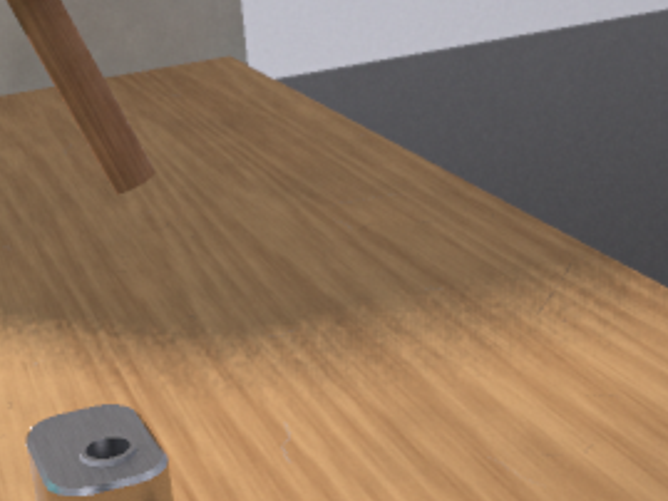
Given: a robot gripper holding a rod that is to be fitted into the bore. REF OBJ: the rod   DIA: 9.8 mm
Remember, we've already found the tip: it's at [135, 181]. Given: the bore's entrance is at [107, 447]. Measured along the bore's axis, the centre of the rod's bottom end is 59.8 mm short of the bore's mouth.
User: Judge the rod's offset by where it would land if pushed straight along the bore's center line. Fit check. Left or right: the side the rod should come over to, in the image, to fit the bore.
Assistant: Left

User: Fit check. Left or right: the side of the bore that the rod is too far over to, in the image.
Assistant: Right

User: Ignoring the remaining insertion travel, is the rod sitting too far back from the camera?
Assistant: Yes.

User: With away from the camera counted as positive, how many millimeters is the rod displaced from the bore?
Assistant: 4.9 mm

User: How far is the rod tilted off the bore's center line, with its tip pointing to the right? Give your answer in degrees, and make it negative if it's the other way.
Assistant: 21

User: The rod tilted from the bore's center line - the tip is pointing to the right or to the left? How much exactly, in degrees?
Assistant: 21° right

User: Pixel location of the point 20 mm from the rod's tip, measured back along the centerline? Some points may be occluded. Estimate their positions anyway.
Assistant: [90, 101]

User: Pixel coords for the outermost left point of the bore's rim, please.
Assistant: [85, 451]

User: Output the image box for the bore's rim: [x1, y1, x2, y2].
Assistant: [85, 437, 130, 458]

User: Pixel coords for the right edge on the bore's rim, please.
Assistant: [130, 444]

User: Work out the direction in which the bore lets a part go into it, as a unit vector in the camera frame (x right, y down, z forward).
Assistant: [0.13, 0.92, 0.36]

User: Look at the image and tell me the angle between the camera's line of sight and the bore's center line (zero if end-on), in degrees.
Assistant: 63

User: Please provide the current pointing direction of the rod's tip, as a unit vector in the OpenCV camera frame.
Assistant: [0.48, 0.82, 0.32]

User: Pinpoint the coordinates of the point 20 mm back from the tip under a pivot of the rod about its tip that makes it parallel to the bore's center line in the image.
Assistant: [122, 90]

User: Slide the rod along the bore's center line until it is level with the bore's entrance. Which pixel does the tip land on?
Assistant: [169, 429]
